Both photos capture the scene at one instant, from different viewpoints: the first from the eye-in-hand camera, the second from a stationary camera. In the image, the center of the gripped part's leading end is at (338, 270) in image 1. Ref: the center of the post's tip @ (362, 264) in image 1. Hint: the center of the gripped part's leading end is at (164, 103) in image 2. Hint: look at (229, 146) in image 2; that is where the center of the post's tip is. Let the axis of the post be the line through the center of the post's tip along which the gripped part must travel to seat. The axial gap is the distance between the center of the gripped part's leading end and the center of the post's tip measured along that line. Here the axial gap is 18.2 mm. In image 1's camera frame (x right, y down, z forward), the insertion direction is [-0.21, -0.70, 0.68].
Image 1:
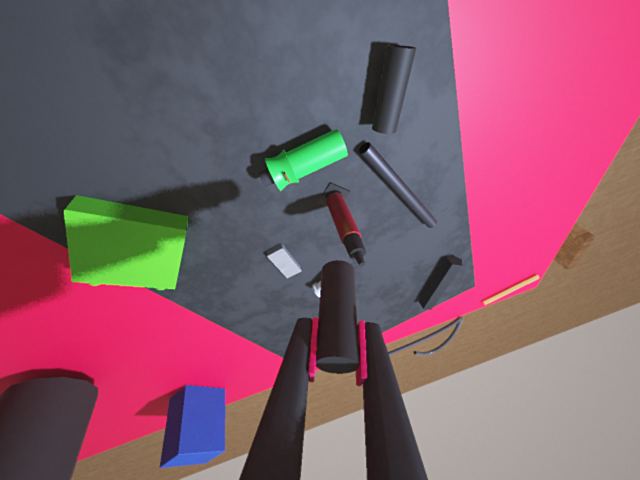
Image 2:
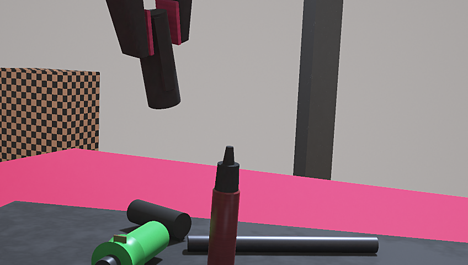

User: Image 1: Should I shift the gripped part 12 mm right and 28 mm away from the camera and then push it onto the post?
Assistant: No. Tilt the gripped part's tail end 14 deg right and 7 deg away from the camera, pivoting on its leading end. Then make that move, and push it straight on.
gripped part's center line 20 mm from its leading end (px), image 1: (337, 310)
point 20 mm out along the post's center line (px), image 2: (233, 103)
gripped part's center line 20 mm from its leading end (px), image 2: (157, 60)
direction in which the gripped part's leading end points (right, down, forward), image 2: [0.11, 0.91, 0.39]
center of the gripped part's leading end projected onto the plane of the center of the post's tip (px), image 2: (162, 142)
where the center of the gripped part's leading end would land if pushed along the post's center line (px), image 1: (328, 242)
